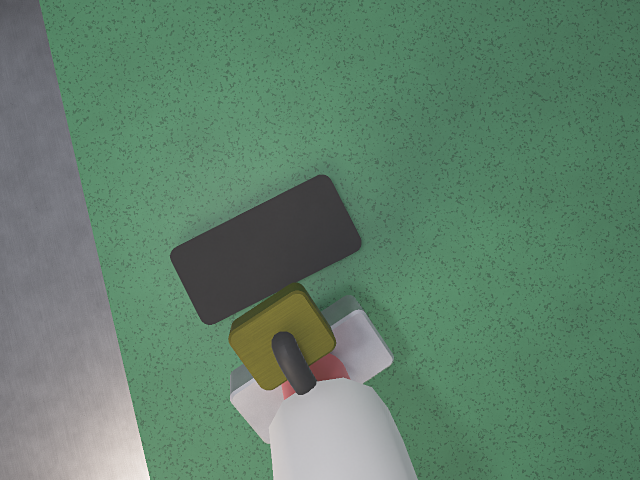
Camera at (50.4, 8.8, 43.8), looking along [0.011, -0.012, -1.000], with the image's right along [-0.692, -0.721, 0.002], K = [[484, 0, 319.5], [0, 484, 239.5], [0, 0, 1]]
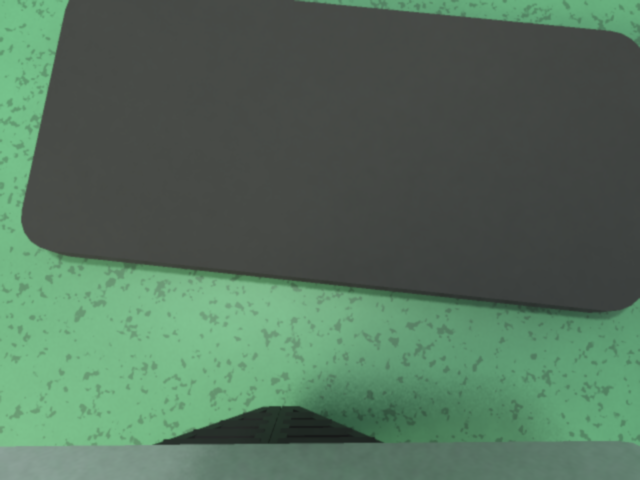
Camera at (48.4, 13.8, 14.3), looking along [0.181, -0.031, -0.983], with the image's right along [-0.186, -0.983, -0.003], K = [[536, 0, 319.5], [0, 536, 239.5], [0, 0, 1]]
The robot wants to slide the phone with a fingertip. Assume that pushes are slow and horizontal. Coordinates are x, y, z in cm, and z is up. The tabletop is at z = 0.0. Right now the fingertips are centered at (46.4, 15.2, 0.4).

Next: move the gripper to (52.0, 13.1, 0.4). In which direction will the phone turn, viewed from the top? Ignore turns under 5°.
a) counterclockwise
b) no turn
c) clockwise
b

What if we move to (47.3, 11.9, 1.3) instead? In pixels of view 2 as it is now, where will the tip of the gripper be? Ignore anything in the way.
(410, 374)
